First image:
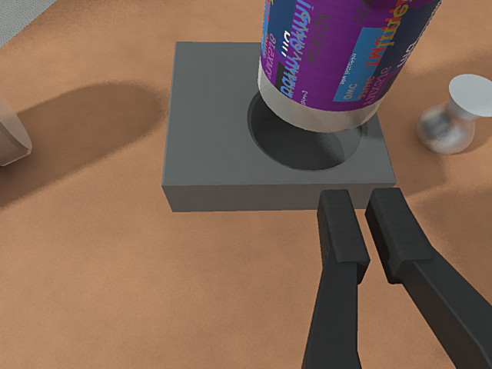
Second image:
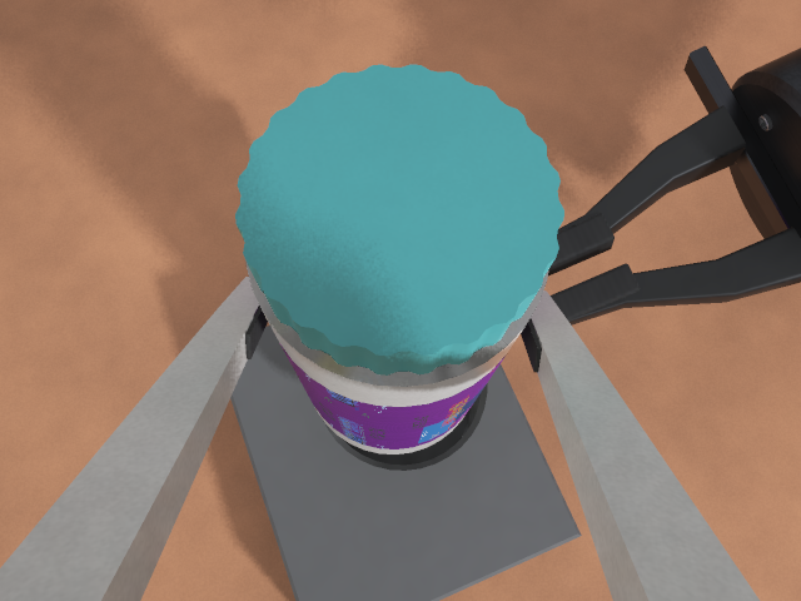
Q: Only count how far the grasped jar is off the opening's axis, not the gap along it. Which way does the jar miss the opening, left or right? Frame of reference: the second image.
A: left
